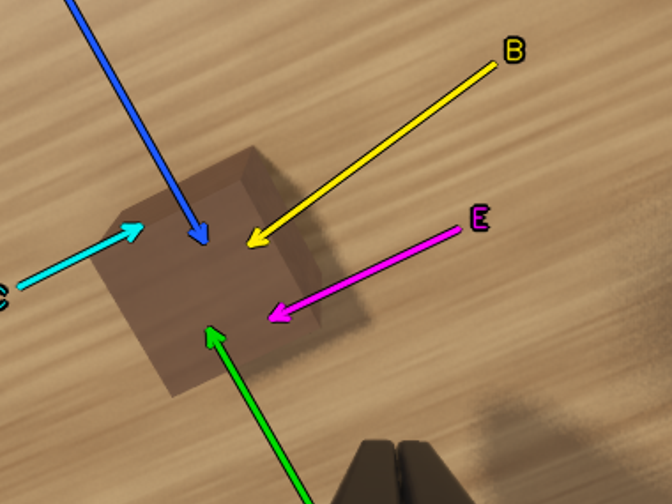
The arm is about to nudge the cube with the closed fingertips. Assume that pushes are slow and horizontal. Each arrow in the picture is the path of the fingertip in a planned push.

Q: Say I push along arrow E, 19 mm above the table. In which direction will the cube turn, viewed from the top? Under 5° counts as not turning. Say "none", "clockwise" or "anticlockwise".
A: clockwise
